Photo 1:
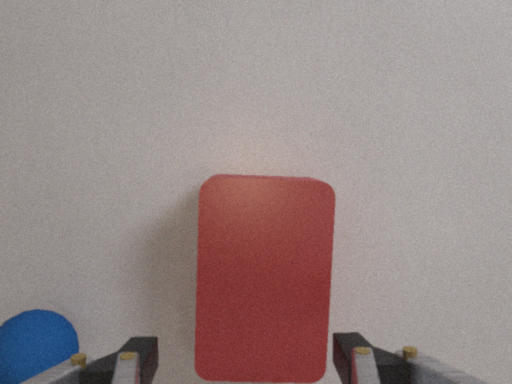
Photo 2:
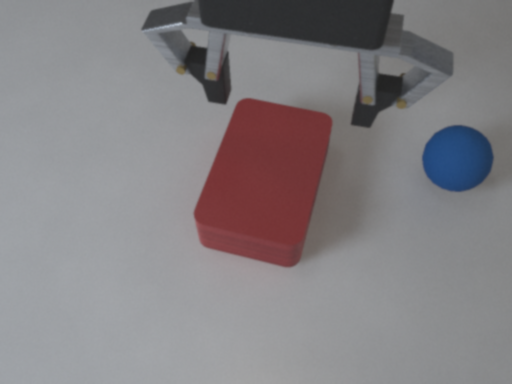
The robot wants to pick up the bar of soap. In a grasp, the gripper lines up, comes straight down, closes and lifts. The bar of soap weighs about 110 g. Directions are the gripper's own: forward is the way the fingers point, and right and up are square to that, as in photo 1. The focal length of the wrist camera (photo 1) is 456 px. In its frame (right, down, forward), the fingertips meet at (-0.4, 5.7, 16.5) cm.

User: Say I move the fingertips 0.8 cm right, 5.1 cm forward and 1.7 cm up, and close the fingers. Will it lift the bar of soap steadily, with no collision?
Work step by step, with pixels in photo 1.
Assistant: Open fingertips: (193, 269) and (327, 266)
Their height above the table: 0.7 cm
Way in: clear.
The fingers overlap it by 1.9 cm from their tips.
Width at the pads: 5.7 cm
Once gripped, the pads press on it head-on.
Weight: about 110 g
Center of mass: (262, 274), 0.1 cm horizontally from the middle of where it's gripped
The pads can hold that.
Answer: Yes.

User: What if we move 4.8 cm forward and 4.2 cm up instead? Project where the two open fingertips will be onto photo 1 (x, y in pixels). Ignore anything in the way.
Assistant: (175, 216) and (312, 214)

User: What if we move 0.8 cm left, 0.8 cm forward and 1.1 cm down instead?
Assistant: (142, 372) and (308, 368)

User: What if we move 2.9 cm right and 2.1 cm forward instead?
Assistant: (238, 327) and (391, 324)

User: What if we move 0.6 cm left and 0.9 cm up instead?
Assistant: (139, 327) and (315, 323)

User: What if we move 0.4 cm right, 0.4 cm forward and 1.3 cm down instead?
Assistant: (171, 381) and (340, 377)

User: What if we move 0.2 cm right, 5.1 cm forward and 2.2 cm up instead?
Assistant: (180, 259) and (315, 257)
